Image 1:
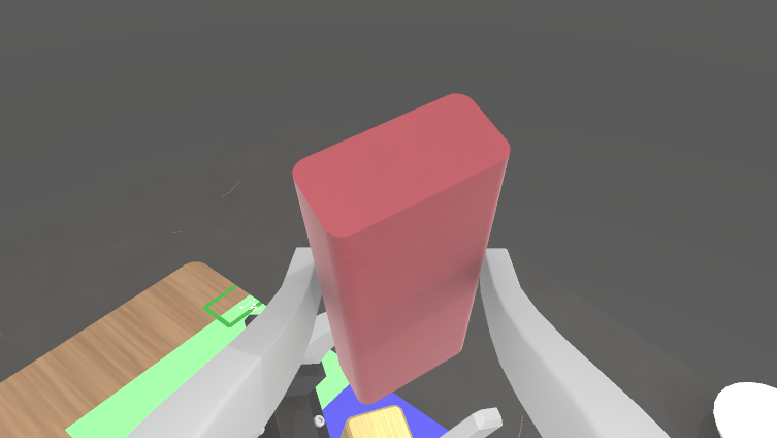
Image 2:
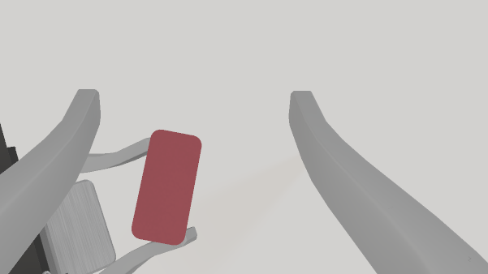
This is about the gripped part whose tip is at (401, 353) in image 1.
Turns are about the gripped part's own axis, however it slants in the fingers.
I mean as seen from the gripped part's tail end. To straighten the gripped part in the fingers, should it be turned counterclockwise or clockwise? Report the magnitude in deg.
Clockwise, 31 degrees
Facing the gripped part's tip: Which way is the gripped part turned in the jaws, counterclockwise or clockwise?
Clockwise
